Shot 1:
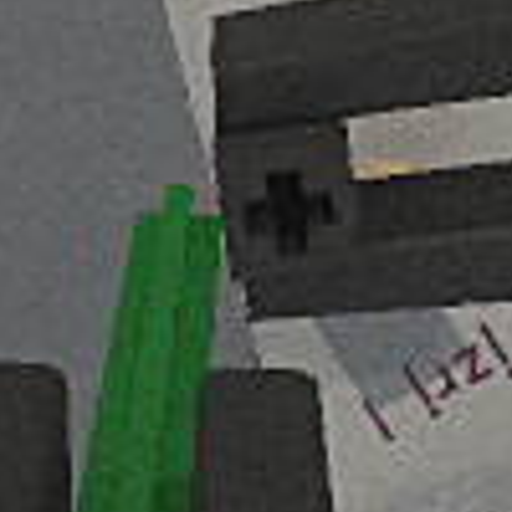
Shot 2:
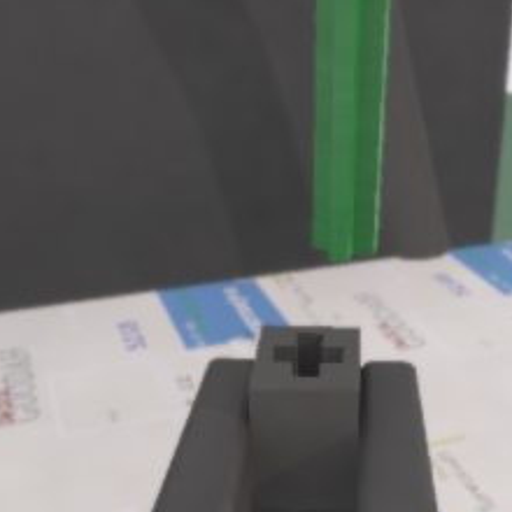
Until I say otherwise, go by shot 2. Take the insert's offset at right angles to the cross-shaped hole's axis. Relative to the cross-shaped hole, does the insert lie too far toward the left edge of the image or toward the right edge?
It lies too far toward the right edge.
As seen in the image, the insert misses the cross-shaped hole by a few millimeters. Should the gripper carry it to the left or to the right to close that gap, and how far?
To the left, 5 mm
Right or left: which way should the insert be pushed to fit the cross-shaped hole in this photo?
It should be pushed to the left.
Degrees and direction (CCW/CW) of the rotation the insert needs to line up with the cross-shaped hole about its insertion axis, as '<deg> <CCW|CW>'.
10 CCW
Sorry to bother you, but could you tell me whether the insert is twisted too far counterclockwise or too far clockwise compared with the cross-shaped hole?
Clockwise
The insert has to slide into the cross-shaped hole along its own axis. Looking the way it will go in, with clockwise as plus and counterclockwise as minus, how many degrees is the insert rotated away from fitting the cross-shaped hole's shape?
+10°
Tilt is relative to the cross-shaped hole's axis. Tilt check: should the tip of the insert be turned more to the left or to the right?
right
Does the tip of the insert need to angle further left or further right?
Further right
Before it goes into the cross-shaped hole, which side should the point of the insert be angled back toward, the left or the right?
It should be angled back toward the right.
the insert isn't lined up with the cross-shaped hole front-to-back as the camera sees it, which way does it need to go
forward, toward the camera
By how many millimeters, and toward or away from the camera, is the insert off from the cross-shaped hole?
9 mm away from the camera.
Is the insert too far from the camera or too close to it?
Too far from the camera, by 9 mm.
